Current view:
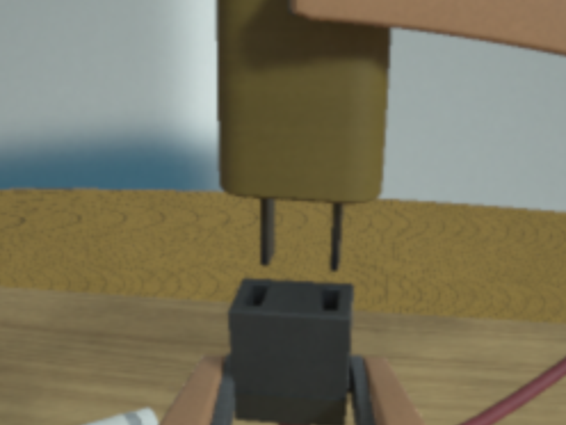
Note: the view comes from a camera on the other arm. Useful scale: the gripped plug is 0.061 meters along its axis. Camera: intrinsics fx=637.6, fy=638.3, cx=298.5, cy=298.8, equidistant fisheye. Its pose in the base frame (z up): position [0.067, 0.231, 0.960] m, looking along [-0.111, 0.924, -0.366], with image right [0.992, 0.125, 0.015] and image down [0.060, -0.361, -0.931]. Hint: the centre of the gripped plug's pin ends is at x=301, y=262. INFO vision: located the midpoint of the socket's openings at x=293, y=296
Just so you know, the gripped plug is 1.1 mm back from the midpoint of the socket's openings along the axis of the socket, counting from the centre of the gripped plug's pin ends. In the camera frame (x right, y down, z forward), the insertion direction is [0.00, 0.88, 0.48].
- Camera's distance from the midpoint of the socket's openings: 10.9 cm
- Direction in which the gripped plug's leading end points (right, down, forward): [-0.02, 0.89, 0.46]
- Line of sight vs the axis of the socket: 61°
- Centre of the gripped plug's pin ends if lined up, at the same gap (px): x=292, y=290
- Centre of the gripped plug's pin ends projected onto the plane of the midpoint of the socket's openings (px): x=301, y=268
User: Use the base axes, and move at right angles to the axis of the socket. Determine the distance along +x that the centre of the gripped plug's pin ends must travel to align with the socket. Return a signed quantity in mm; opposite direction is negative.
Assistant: -0.1
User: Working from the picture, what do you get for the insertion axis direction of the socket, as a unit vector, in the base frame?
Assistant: [0.00, 0.13, -0.99]
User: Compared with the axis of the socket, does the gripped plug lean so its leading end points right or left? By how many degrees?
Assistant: Left, 1°
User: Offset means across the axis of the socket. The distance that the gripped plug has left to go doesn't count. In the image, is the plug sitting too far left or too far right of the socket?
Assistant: Right
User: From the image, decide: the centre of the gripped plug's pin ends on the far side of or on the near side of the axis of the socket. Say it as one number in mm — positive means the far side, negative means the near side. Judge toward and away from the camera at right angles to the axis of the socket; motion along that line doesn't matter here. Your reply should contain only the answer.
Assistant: 10.8
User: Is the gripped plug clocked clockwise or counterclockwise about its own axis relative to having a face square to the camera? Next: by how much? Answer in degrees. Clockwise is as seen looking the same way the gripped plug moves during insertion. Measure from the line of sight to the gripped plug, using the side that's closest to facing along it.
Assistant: Clockwise, 8°
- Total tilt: 2°
